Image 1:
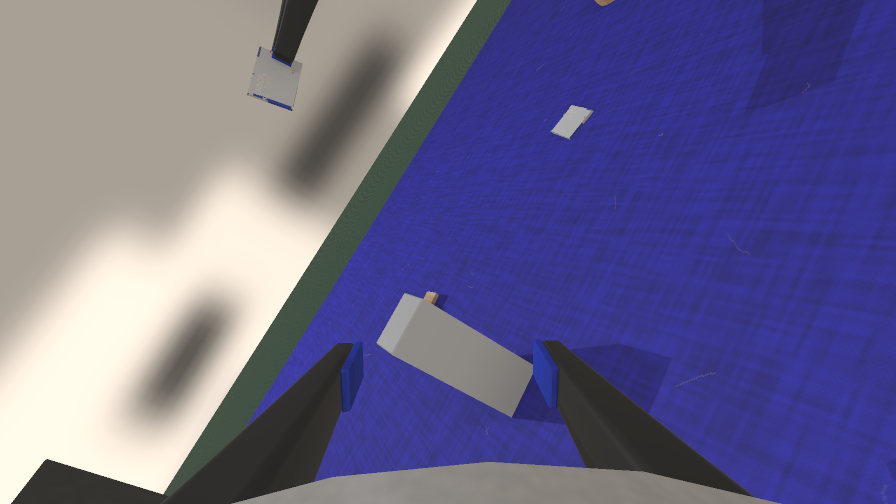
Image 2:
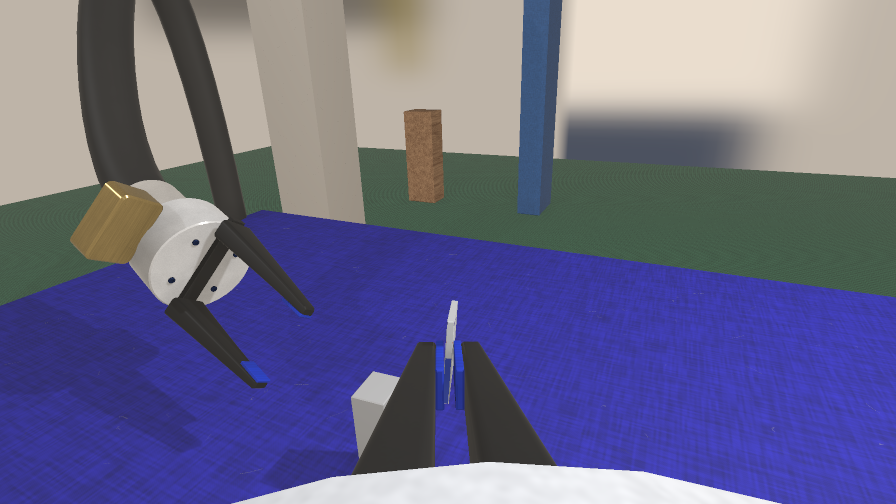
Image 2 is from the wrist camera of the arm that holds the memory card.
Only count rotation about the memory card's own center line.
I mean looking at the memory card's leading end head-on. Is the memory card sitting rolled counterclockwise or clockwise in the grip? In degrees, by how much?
counterclockwise, 4°
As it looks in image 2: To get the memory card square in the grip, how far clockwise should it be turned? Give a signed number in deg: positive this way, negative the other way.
-4
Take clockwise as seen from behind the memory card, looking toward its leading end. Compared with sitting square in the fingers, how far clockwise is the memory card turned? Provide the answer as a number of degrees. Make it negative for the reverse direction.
4
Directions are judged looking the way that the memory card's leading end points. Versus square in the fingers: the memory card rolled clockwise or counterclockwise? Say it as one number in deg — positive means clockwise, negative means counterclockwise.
4
